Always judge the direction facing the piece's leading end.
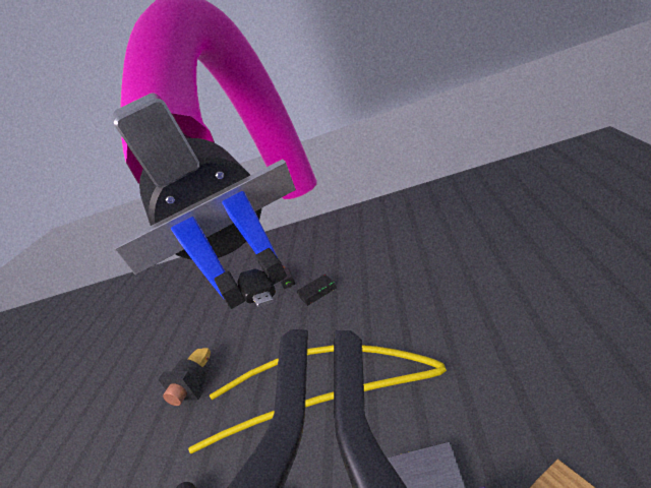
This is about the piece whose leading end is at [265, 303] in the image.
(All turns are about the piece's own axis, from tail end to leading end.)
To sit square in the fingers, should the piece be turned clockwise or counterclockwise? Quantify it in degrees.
counterclockwise, 16 degrees
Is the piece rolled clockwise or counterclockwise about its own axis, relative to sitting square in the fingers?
clockwise
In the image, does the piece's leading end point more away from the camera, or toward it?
toward
